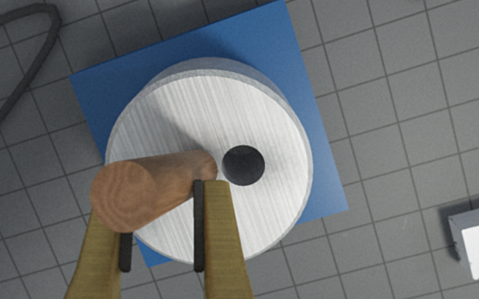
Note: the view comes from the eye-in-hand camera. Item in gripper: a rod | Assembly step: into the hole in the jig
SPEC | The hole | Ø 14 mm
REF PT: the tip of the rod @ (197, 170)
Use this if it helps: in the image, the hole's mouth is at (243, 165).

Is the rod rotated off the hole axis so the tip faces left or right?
right
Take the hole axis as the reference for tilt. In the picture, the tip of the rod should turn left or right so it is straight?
left
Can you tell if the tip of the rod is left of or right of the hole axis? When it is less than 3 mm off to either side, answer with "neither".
left
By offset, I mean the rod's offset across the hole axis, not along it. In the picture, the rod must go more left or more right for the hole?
More right
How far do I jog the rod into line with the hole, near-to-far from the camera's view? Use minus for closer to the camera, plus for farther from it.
-0.9 mm
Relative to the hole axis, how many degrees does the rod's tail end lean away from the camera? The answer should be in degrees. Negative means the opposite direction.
-15
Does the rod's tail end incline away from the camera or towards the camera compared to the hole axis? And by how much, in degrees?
15° towards
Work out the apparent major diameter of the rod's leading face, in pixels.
42
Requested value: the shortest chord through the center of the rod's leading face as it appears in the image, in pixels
40
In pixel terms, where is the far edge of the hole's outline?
(242, 186)
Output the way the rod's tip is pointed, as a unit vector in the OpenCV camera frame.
[0.22, 0.03, 0.97]
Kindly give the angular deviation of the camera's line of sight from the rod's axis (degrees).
12
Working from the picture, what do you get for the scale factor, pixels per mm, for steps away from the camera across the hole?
3.0
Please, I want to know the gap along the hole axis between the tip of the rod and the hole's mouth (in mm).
3.6
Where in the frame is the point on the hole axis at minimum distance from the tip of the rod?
(243, 169)
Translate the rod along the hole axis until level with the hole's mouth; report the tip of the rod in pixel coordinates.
(197, 166)
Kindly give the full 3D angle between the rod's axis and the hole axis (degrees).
18
